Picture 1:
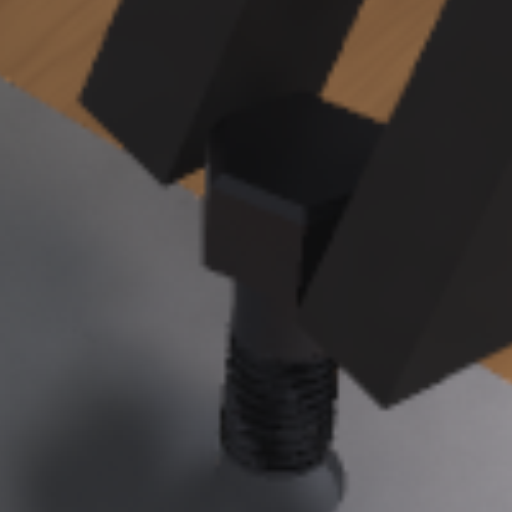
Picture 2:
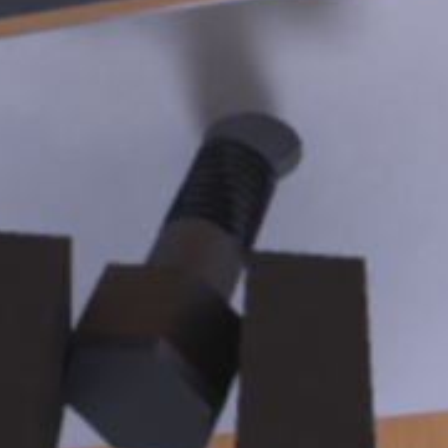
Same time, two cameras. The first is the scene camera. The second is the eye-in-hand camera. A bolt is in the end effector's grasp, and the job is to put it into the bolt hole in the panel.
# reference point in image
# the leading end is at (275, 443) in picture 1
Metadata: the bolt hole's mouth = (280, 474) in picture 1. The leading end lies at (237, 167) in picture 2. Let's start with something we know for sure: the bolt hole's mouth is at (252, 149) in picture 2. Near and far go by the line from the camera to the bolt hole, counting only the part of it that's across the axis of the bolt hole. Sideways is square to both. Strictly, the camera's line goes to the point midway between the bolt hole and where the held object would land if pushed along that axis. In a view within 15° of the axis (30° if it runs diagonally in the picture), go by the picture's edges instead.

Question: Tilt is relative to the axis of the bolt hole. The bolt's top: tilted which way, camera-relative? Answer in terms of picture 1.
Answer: Away from the camera.
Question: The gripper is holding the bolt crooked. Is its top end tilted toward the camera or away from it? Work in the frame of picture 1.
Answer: away
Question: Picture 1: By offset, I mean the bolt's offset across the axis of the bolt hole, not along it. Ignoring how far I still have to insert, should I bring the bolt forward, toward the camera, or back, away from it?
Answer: I should bring it forward.
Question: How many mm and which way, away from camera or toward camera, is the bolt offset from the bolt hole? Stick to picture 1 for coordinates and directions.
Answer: 0.8 mm away from the camera.
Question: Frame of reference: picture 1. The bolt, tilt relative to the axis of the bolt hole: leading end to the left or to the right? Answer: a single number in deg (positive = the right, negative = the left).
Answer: +9
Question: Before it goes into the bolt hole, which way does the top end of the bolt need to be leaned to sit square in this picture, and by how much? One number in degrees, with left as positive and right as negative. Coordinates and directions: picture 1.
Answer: -9°
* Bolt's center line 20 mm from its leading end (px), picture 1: (292, 271)
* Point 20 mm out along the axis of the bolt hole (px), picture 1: (324, 344)
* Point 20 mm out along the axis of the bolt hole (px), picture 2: (244, 290)
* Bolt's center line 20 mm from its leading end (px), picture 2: (181, 296)
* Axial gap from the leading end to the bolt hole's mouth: 3.0 mm
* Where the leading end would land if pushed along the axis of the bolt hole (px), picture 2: (238, 148)
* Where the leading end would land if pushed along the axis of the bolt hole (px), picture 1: (268, 462)
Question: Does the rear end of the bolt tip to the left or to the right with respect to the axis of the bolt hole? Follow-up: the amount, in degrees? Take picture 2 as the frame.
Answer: 14° left
